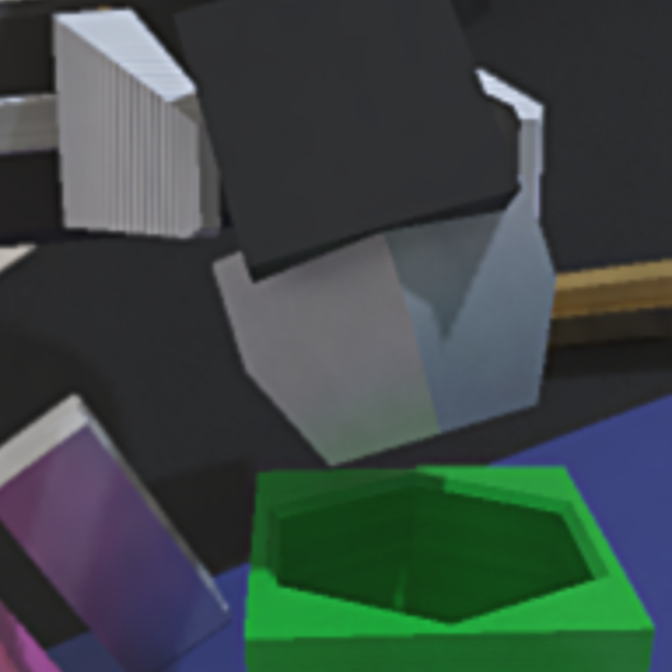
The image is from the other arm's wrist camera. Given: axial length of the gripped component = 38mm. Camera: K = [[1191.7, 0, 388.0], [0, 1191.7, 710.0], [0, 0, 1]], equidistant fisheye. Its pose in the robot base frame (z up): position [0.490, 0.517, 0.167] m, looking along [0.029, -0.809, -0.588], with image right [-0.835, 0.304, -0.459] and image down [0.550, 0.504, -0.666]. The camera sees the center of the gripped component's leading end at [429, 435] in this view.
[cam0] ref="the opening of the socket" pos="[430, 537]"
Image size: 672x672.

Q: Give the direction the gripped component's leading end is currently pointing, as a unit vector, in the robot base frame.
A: [0.27, 0.38, -0.88]

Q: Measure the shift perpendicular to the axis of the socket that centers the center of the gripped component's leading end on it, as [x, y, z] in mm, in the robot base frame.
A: [0.6, 2.6, 0.3]

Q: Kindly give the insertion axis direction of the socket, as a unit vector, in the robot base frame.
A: [0.49, 0.00, -0.87]

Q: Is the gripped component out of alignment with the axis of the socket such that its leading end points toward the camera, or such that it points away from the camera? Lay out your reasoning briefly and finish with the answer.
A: If it were straight, the gripped component would be seen about 71° from end-on
It's seen about 89° from end-on
Its back end leans 89 - 71 = 18° away from the camera, so its leading end points toward the camera
So: Toward

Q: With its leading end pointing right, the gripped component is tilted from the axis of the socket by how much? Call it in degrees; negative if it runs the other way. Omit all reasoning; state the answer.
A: 18

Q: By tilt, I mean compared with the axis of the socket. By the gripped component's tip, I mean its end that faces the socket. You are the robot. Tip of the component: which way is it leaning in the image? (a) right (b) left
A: a

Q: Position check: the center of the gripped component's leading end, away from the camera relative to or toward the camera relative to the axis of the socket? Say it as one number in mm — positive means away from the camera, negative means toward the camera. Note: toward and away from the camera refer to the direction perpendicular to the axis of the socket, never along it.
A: 2.7

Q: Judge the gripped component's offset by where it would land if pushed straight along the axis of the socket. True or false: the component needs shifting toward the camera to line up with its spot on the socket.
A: True

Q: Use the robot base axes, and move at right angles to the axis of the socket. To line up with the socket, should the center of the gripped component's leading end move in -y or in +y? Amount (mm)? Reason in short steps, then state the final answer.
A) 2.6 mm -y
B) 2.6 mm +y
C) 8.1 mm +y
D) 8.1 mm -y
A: Move right ≈ 0.3 mm, along [-0.82, 0.34, -0.46]
Move away from the camera ≈ -2.7 mm, along [-0.30, -0.94, -0.17]
y: 0.3 × 0.34 + -2.7 × -0.94 = 2.6 mm
So: B
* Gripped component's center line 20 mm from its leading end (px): [363, 226]
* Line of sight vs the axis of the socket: 66°
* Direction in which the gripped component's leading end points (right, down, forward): [0.29, 0.93, 0.22]
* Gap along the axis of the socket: 9.0 mm
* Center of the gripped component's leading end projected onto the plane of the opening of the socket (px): [427, 526]
